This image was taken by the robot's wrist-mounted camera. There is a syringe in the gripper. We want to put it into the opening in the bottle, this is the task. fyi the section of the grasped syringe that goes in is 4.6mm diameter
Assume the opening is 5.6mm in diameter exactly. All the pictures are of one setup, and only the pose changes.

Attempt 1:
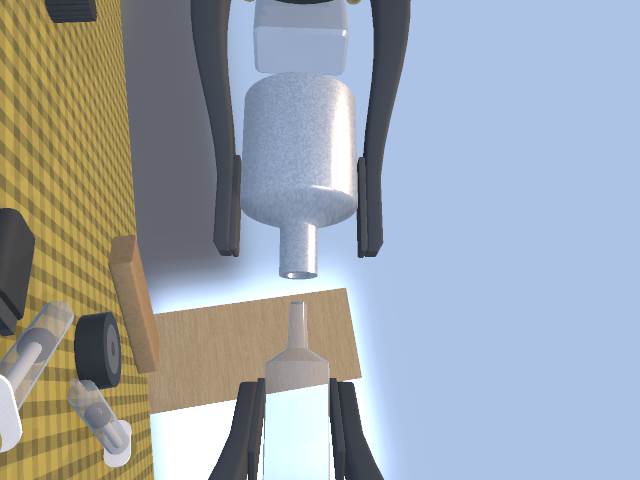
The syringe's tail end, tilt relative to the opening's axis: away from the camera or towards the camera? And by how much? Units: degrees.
0 degrees

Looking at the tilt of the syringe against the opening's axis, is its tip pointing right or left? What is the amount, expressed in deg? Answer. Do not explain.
0 degrees

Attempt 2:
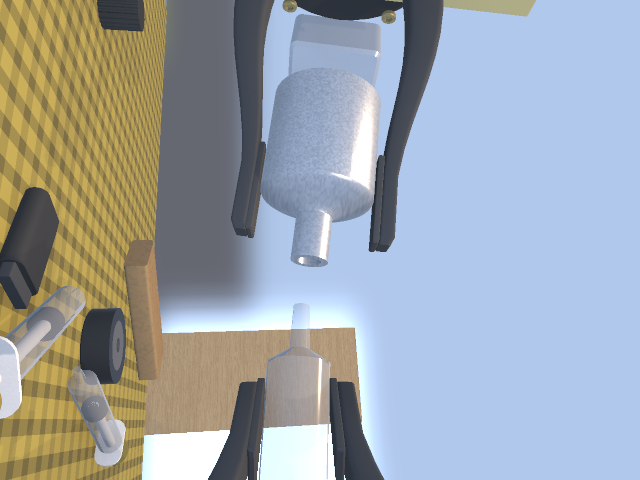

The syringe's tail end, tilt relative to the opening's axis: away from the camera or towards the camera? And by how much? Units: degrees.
5 degrees towards

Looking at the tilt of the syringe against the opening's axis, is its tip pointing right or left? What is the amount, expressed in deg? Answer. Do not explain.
4 degrees left

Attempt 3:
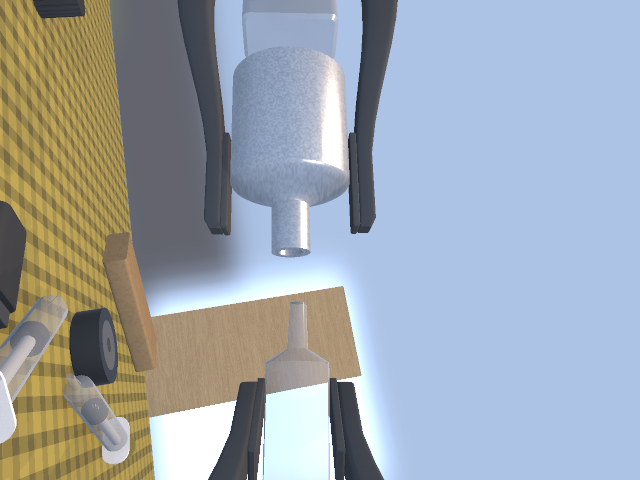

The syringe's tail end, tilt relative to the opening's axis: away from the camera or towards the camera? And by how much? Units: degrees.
0 degrees

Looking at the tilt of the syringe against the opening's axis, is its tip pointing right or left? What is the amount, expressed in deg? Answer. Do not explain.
1 degree right

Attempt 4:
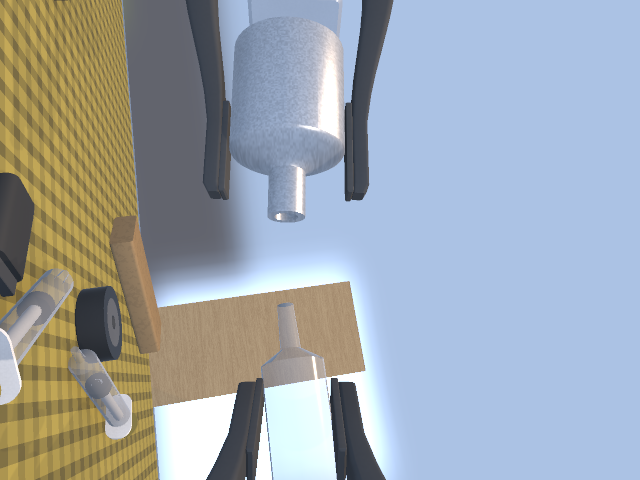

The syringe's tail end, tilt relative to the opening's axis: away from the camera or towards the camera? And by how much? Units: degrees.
6 degrees towards

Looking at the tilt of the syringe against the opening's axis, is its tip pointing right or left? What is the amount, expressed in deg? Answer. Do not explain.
8 degrees left
